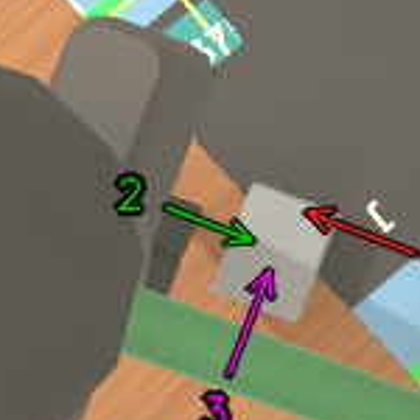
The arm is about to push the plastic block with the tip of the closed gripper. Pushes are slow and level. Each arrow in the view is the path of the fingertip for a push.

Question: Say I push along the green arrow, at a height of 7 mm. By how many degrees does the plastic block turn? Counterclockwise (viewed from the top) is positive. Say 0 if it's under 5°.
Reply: 0
